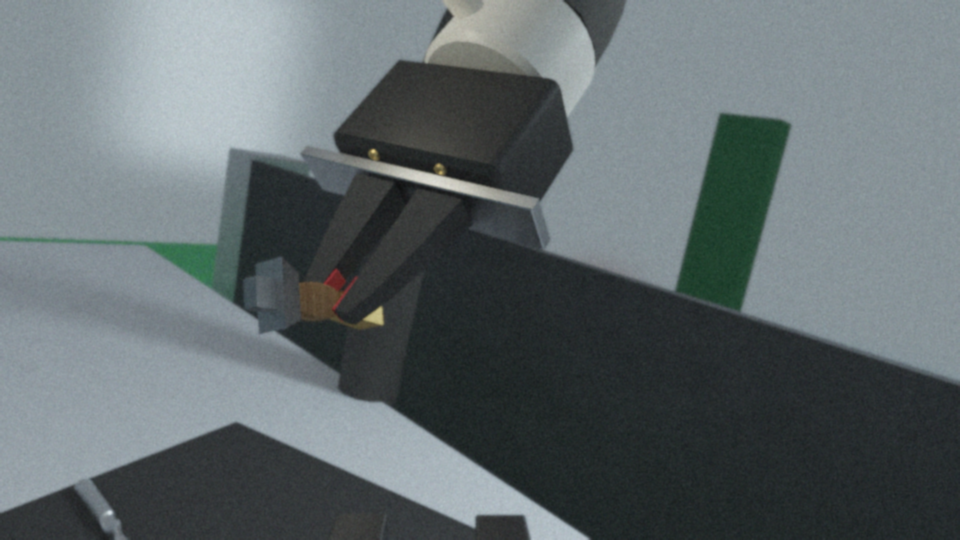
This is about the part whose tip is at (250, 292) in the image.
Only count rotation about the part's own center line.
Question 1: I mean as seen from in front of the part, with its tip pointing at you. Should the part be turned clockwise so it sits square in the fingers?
yes
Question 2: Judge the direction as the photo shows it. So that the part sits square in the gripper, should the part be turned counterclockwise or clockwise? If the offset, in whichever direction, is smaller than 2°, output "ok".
clockwise
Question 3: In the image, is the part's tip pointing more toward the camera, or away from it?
toward
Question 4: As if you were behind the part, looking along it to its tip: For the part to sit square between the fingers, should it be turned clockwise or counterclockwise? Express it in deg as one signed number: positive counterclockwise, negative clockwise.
27
